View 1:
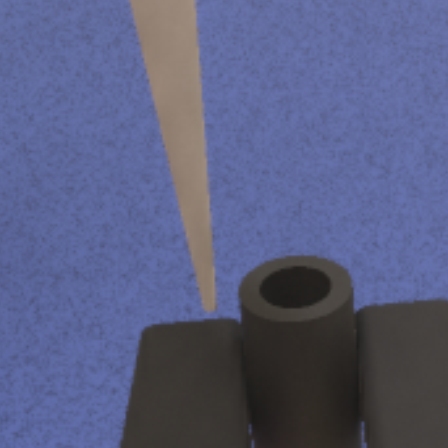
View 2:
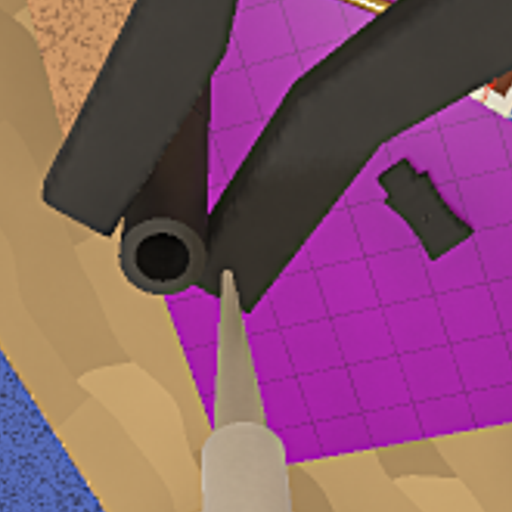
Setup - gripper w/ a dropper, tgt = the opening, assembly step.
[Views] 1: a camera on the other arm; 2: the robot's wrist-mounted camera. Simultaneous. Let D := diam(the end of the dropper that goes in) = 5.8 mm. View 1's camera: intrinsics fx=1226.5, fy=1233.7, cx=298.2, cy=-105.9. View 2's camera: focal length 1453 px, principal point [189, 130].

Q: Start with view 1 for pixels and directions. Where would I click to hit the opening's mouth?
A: [295, 286]

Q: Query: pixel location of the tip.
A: [210, 307]

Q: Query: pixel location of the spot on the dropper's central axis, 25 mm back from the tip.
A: [169, 42]

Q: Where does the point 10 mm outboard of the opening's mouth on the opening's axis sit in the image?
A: [287, 185]

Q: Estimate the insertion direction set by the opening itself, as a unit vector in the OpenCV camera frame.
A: [0.07, 0.96, 0.27]

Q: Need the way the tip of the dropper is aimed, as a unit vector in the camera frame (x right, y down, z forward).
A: [0.11, 0.95, 0.28]

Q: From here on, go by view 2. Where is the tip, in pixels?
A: [227, 274]

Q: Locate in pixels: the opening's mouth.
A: [162, 257]

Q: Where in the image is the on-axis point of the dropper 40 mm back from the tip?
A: [246, 495]

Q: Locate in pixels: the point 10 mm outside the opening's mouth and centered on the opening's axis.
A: [158, 301]

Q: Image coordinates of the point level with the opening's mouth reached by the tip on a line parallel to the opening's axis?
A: [227, 273]

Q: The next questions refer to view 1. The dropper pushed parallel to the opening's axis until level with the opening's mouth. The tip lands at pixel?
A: [210, 309]

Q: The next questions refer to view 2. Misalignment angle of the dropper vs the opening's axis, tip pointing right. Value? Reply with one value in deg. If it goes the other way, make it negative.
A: -3

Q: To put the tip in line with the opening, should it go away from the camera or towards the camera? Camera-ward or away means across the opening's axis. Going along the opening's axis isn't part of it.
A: towards

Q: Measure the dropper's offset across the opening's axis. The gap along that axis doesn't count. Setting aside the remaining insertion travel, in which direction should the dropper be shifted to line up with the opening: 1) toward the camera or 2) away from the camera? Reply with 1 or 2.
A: 1

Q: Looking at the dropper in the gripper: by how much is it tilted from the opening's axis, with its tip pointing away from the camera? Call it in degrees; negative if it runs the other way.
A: -1
